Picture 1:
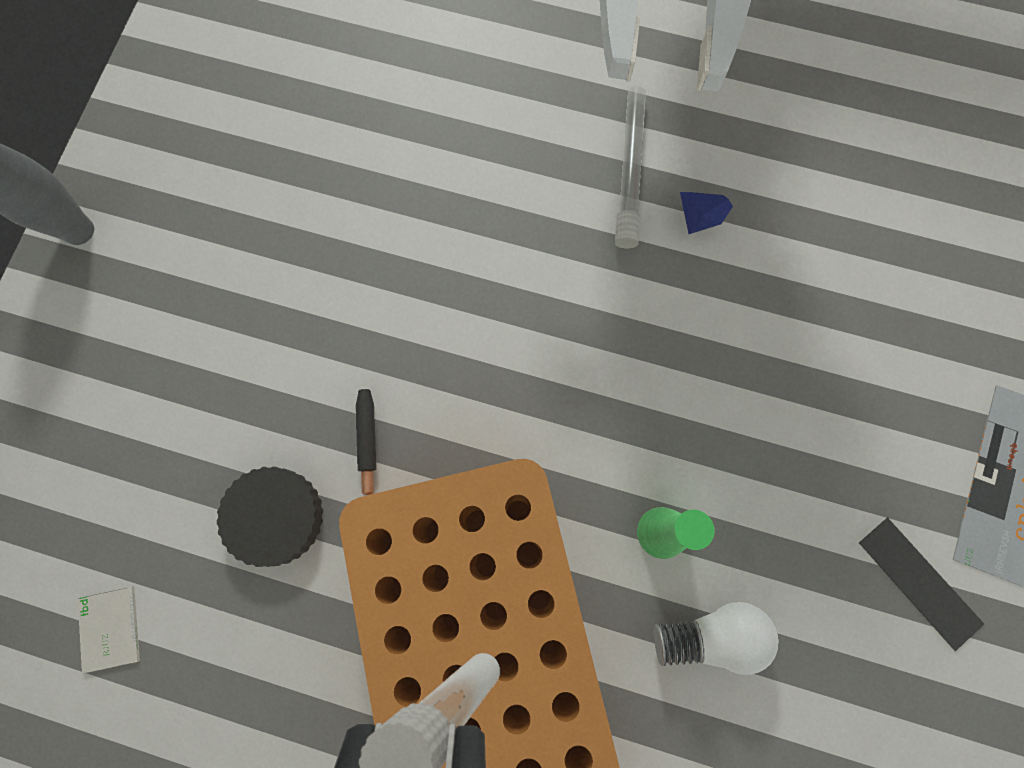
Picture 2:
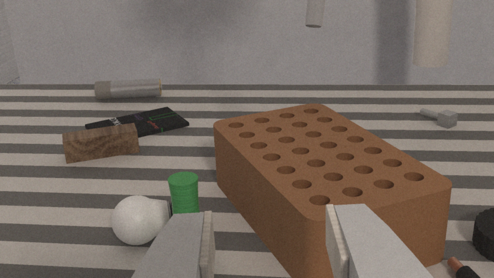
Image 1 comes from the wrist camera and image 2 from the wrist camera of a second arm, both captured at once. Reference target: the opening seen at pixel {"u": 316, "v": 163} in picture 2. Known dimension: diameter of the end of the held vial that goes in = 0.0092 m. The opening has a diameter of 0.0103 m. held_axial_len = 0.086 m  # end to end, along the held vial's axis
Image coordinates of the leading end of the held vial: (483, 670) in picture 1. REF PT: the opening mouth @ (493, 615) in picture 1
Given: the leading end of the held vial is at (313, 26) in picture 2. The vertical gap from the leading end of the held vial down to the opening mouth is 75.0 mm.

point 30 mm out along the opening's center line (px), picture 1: (490, 624)
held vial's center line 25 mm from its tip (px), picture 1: (467, 688)
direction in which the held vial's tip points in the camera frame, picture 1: [0.11, 0.24, 0.96]
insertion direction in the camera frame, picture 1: [0.01, 0.23, 0.97]
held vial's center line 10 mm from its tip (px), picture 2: (315, 6)
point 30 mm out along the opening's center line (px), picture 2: (316, 112)
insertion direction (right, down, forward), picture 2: [0.04, 0.92, 0.39]
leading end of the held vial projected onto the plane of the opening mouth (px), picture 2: (312, 157)
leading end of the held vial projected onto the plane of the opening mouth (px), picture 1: (493, 635)
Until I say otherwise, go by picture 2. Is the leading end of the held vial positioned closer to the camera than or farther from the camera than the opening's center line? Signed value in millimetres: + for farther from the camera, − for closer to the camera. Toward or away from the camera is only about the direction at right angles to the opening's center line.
7
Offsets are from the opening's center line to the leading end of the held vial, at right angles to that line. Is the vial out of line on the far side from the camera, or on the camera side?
On the far side from the camera, 7 mm.
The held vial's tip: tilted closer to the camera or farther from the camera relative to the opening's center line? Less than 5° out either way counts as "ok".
ok
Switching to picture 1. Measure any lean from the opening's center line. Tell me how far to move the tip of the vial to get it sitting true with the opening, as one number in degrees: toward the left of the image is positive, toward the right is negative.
6°
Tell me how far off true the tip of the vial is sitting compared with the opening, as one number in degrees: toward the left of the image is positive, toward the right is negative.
-6°
